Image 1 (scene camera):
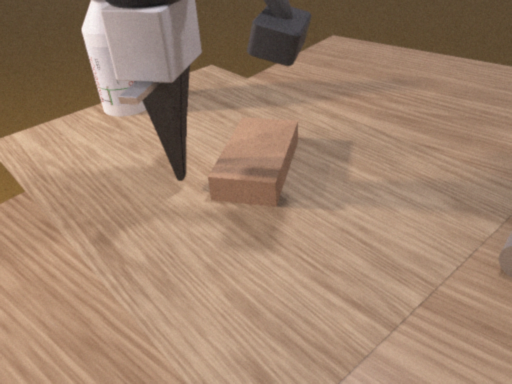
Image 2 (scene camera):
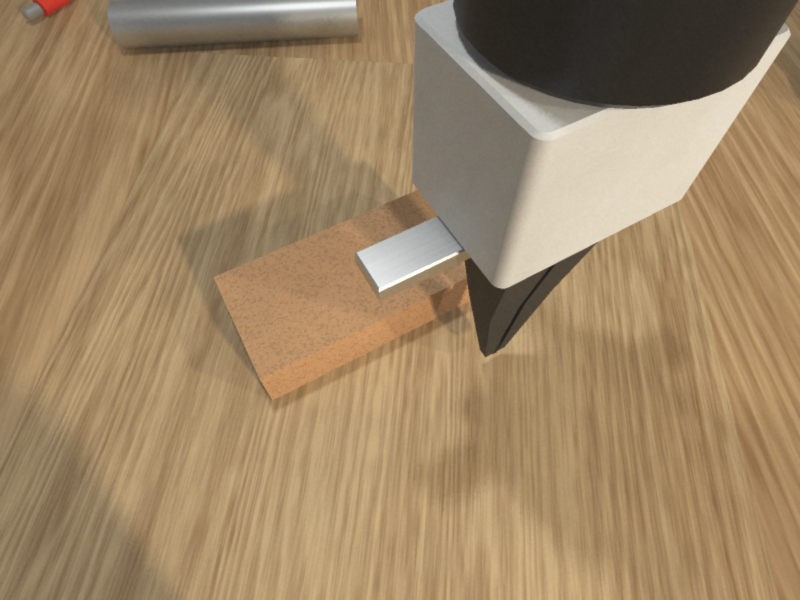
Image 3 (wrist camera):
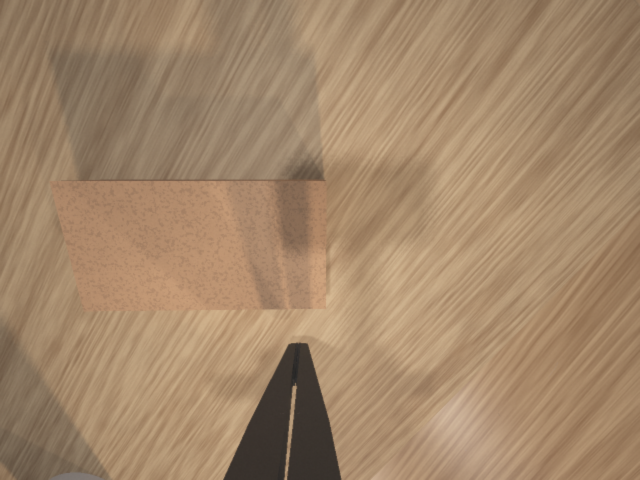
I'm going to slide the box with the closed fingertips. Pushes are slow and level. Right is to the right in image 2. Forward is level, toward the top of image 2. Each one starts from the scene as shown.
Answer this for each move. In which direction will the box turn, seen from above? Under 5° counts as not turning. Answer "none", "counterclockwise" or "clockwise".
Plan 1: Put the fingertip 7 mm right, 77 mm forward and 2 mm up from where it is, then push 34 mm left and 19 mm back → none
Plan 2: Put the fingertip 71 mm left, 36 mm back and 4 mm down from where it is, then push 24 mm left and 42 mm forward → clockwise
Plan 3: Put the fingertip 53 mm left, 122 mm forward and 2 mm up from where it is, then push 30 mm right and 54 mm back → clockwise
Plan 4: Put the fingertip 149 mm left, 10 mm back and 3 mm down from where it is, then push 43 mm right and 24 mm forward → none
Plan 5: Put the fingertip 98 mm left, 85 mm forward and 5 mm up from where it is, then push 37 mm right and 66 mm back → none
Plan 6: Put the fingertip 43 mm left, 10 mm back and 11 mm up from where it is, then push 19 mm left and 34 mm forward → none
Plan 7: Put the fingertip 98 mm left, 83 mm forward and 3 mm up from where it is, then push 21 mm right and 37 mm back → none
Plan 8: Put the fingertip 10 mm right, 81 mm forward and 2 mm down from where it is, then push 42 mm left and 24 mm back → none
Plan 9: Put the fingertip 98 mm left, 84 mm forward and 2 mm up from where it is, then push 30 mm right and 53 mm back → none
